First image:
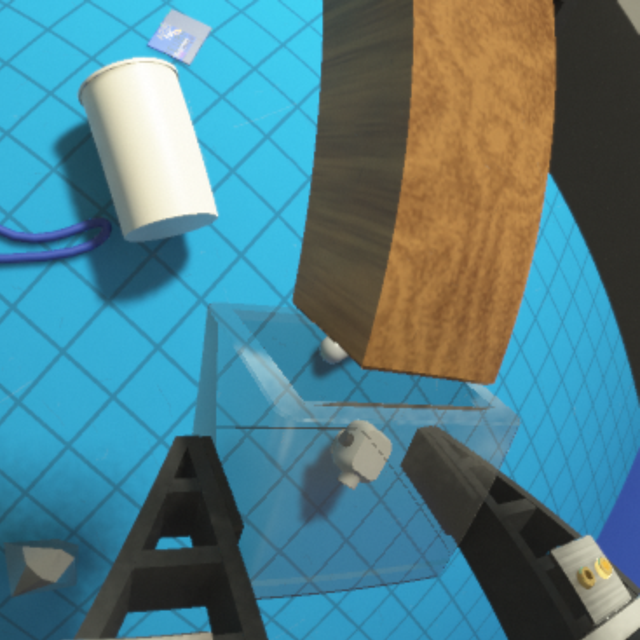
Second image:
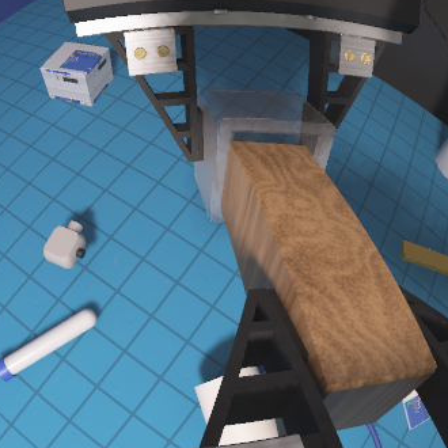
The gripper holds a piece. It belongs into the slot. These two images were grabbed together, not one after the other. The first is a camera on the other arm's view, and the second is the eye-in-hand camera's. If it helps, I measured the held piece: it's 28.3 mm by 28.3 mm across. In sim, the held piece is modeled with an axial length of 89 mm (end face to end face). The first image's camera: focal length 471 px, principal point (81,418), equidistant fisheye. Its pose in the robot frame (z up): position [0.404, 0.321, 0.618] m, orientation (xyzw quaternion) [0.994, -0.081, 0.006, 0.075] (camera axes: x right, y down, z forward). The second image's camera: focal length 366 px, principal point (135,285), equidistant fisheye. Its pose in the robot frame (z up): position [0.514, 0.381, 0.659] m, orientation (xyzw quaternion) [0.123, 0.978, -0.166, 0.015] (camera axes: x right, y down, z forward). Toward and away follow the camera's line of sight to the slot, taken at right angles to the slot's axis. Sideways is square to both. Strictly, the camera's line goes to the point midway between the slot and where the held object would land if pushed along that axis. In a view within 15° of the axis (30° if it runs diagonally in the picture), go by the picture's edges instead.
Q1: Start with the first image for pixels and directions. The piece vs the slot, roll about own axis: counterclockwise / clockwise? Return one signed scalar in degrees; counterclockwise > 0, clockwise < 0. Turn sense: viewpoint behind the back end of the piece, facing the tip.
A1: -1
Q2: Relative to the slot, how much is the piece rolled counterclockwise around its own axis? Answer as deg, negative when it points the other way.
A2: -1
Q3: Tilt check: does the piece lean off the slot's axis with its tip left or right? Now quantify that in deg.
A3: 2° left
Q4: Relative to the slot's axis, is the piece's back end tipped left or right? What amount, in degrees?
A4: 2° right
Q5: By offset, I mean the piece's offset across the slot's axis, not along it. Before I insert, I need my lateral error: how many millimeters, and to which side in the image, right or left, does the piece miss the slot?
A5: 5.2 mm, right
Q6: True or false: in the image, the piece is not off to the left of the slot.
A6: True
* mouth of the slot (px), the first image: (357,351)
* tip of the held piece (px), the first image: (389,342)
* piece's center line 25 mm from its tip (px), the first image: (421,200)
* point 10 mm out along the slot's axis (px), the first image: (369,295)
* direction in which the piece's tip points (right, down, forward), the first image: [-0.04, 0.86, 0.52]
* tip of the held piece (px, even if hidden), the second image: (261,175)
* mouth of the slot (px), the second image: (272,174)
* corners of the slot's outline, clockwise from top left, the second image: (235,134), (320,138), (300,209), (225,210)
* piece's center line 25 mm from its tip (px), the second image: (282,217)
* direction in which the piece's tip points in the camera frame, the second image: [-0.02, -0.75, 0.66]
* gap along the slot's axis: 2.5 mm
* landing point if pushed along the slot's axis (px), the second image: (258,172)
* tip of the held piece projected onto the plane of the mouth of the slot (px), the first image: (386,356)
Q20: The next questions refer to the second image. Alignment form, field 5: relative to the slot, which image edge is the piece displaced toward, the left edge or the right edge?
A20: Left edge
